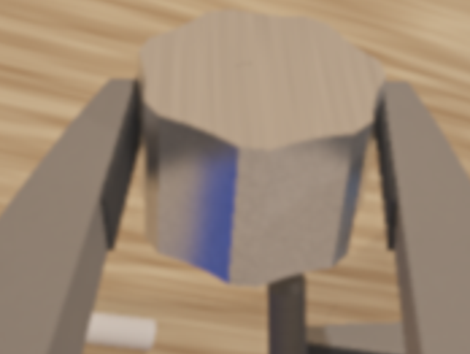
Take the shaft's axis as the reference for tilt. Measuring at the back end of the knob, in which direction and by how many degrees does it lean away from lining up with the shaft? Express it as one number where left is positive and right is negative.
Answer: -5°
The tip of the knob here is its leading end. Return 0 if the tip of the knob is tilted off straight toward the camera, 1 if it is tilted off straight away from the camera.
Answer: 1
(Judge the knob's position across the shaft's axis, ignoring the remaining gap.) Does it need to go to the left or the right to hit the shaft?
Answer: right
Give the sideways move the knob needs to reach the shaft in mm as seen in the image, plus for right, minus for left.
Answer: +5.0 mm
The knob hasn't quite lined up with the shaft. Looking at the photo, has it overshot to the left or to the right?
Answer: It has overshot to the left.
